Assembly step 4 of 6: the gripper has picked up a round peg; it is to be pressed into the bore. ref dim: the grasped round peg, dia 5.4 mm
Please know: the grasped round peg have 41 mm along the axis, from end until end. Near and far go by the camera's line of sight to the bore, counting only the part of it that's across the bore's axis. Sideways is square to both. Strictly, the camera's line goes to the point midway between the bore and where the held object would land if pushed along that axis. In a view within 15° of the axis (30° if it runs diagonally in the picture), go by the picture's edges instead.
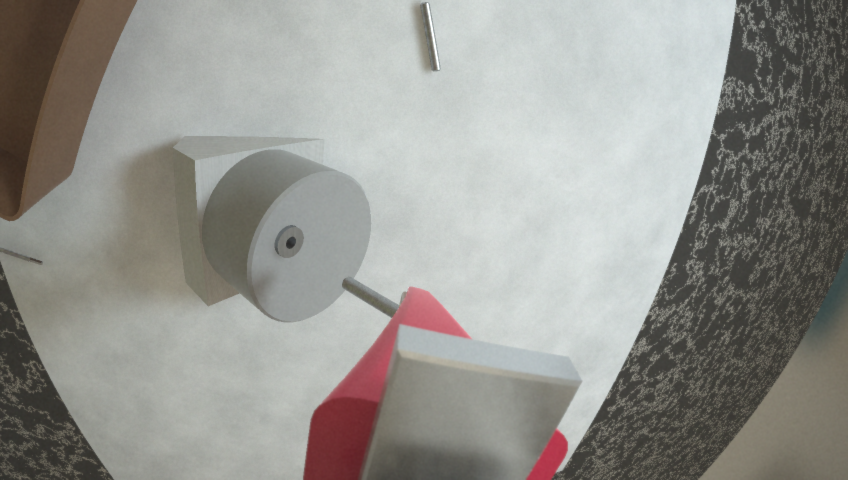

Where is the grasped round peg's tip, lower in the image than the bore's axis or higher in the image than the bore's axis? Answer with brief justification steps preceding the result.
Tip at [345, 281], bore at [291, 242]
Gap along the axis ≈ 34.1 mm
Pushed straight in, it lands at [291, 248]
Its miss has a component of 4.5 px down in the image
Scale that way ≈ 2.31 px/mm
Offset = 4.5 / 2.31 = 1.9 mm
=> Lower
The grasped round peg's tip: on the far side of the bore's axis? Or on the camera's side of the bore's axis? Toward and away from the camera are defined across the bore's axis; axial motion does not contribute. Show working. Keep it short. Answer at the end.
Tip at [345, 281], bore at [291, 242]
Gap along the axis ≈ 34.1 mm
Pushed straight in, it lands at [291, 248]
Its miss has a component of 3.0 px away from the camera
Scale that way ≈ 1.61 px/mm
Offset = 3.0 / 1.61 = 1.9 mm
=> Far side
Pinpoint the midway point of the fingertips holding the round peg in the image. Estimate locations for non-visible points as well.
[408, 314]
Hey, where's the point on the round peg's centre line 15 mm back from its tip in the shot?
[374, 299]
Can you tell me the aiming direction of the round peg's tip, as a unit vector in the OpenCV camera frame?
[-0.80, -0.37, 0.48]
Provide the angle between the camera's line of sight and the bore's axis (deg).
45
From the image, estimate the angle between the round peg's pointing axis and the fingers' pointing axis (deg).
55
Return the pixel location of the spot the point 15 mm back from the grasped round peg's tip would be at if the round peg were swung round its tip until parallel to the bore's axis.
[374, 299]
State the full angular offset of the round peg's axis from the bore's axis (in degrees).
0
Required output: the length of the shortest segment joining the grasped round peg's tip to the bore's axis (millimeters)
2.7
